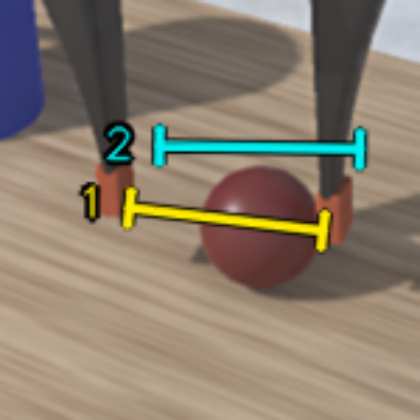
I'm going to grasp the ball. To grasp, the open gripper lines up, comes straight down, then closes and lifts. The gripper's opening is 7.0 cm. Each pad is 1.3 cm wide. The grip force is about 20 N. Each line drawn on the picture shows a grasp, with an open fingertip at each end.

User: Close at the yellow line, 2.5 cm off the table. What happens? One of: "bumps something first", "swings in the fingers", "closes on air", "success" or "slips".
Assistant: success
